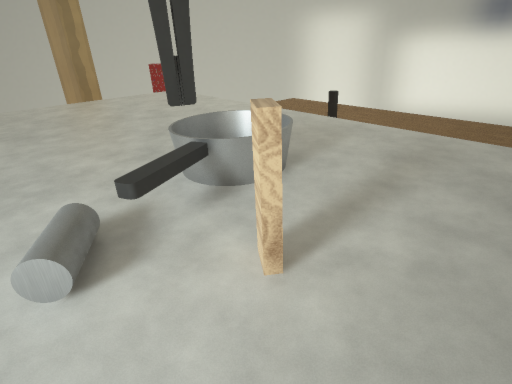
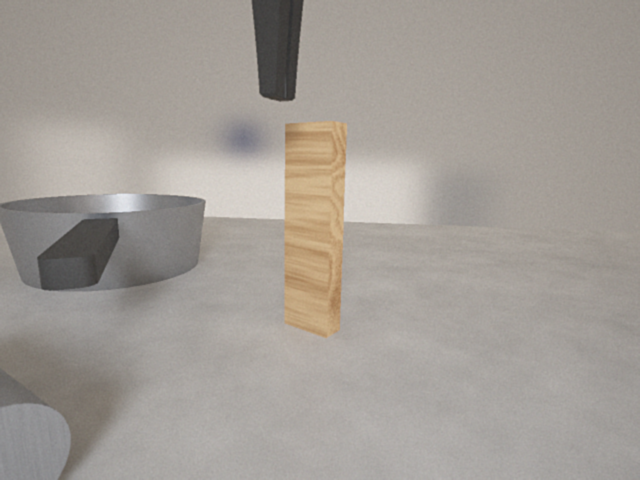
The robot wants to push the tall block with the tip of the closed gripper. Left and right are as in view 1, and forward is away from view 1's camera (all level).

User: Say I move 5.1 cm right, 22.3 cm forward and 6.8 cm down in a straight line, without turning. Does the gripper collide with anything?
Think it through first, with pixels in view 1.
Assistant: Path of the gripper's tip: (182, 104) to (266, 126)
Height above the table: 12.5 cm to 5.7 cm
Nothing is in the way.
Answer: No
